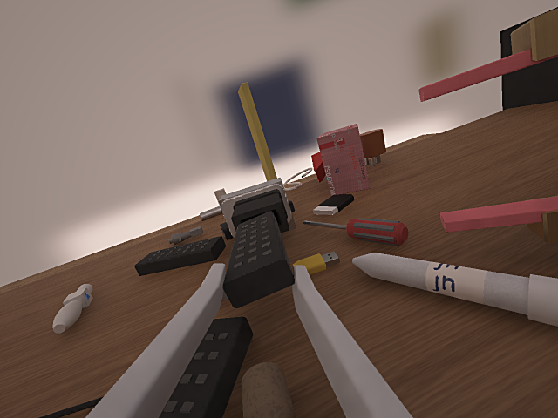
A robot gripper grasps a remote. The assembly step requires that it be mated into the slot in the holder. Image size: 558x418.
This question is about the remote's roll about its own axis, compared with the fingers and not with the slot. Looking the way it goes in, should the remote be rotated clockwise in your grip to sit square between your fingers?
Yes

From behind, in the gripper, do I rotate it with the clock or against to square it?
with

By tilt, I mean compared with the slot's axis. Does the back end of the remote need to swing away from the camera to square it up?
Yes

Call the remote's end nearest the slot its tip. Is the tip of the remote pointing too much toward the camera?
No

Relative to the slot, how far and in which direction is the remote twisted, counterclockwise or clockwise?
It's twisted 5.4° counterclockwise.

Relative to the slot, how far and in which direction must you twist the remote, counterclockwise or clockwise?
Twist it 5.4° clockwise.

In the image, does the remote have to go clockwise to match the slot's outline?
Yes.

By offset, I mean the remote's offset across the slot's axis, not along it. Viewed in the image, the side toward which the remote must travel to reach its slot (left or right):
Right

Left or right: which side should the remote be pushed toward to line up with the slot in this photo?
right

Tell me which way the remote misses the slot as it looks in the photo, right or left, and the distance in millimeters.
Left, 2.7 millimeters
